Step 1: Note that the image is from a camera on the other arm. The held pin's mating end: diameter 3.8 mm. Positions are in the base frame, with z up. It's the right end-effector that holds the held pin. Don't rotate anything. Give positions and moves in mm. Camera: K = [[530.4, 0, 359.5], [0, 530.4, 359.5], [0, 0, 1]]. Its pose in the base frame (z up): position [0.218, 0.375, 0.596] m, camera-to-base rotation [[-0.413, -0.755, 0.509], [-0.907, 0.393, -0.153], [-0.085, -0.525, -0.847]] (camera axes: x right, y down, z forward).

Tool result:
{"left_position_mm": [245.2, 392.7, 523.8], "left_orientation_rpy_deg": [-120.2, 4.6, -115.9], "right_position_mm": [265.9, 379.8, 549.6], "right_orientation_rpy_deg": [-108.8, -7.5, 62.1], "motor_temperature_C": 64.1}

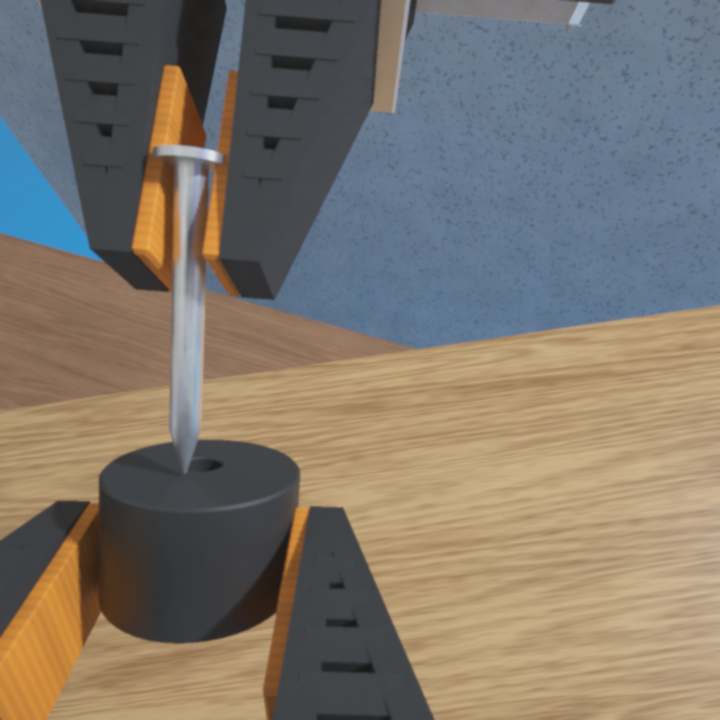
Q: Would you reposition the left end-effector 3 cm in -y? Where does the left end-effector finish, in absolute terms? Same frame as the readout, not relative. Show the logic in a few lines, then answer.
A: Now at [245.2, 392.7, 523.8]
Move by [0.0, -30.0, 0.0]
x: 245.2 + 0.0 = 245.2
y: 392.7 - 30.0 = 362.7
z: 523.8 + 0.0 = 523.8
=> [245.2, 362.7, 523.8]
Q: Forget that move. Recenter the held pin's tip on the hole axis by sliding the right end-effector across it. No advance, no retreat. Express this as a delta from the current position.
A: [2.6, -1.7, -3.8]
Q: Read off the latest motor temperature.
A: 64.1 C
